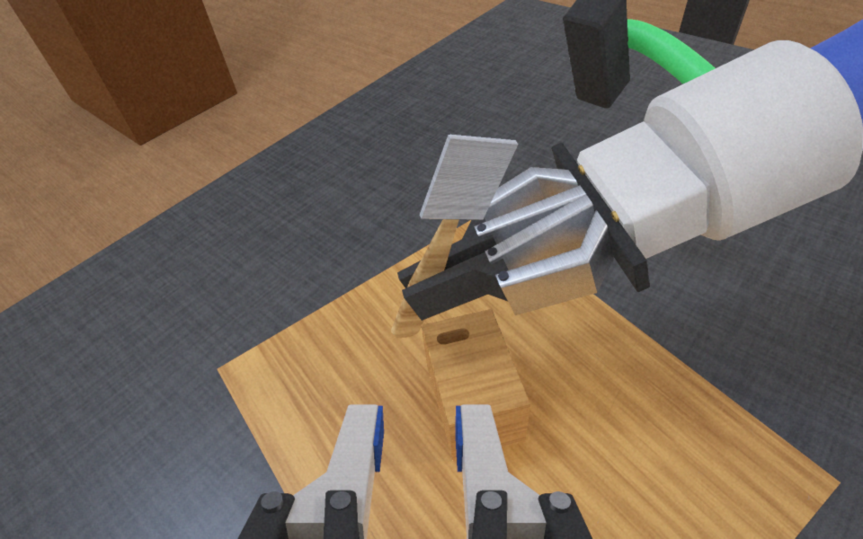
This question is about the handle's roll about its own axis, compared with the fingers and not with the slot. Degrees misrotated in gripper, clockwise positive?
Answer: -6°
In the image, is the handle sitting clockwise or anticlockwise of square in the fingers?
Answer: anticlockwise
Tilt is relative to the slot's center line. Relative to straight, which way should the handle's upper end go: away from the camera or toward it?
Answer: Its upper end should go toward the camera.
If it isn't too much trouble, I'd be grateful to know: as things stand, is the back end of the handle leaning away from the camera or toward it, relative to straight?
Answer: Away
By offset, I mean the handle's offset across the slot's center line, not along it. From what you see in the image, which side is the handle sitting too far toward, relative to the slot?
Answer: The left
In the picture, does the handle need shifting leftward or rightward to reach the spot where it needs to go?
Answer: It needs shifting rightward.
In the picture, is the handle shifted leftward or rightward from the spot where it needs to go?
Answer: It's shifted leftward.
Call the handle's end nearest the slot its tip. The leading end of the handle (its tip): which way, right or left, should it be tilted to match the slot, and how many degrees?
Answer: Right, 21°
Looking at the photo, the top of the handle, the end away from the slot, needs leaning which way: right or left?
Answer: left
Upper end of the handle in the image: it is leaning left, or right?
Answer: right
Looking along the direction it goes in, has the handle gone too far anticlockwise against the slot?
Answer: Yes
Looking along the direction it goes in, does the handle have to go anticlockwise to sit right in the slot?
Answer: No
